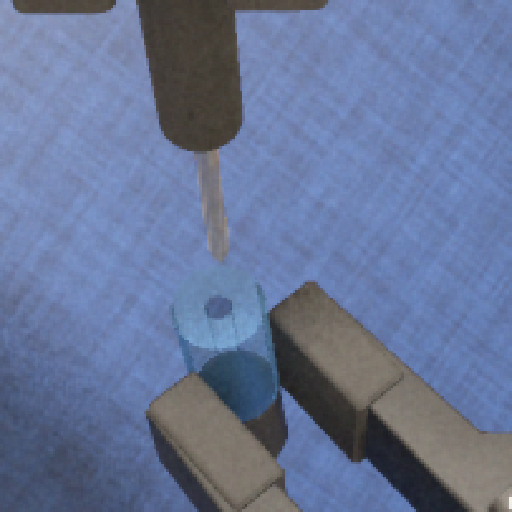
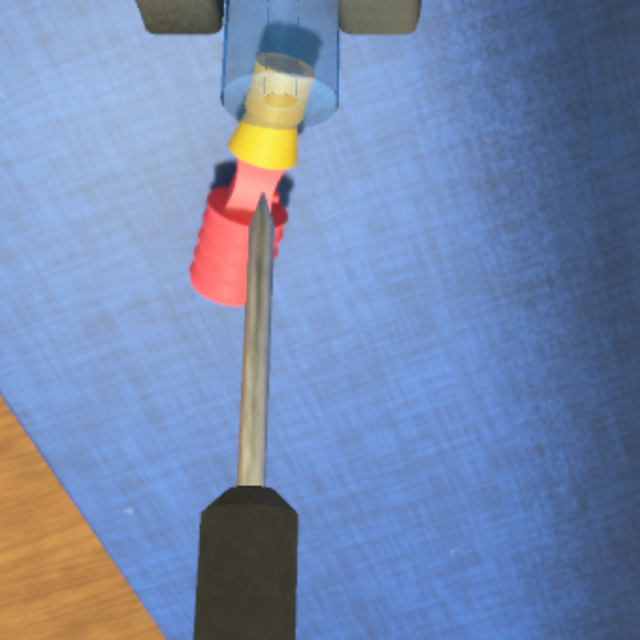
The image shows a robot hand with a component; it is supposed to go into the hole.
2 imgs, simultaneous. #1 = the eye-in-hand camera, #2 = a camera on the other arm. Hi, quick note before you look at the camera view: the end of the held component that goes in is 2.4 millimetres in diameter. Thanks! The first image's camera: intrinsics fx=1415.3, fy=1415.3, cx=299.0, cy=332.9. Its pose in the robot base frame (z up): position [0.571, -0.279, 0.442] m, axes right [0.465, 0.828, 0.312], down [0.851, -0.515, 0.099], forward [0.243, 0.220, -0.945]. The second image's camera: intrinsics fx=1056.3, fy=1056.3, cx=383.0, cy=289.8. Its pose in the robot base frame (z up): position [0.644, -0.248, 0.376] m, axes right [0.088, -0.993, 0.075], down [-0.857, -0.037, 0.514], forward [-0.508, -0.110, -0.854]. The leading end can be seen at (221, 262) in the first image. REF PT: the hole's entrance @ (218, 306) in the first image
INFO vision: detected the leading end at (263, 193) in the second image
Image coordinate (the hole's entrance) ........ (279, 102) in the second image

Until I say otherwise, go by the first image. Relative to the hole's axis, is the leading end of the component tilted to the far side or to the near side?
far side
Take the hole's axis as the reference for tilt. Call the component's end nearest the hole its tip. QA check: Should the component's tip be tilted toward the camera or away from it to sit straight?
The tip should be tilted 5° toward the camera.
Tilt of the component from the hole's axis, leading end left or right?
left
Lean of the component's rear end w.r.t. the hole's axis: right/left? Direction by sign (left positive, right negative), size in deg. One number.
-2
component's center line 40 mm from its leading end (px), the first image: (193, 57)
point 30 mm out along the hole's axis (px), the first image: (184, 162)
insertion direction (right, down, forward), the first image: [0.06, 0.48, 0.88]
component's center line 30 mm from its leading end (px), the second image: (250, 509)
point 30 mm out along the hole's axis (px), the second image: (269, 400)
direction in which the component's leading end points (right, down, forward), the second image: [-0.01, -0.91, 0.41]
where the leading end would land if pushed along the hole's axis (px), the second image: (267, 97)
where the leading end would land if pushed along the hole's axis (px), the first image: (230, 306)
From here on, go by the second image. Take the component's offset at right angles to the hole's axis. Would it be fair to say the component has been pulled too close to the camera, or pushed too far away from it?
pulled
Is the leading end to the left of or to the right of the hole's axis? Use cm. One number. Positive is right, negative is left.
-0.13
